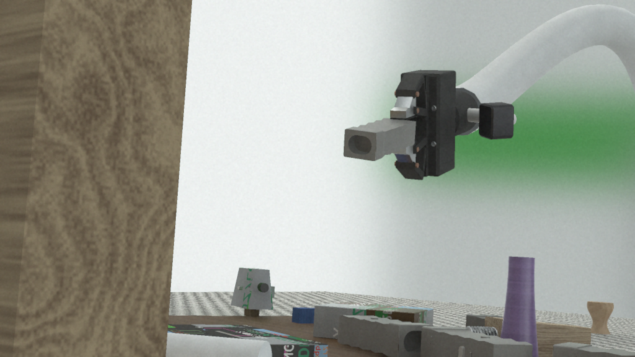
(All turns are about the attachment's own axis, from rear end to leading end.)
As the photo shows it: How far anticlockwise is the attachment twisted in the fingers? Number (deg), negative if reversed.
-4
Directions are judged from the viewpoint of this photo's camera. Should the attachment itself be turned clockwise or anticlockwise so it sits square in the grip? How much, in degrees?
anticlockwise, 4°
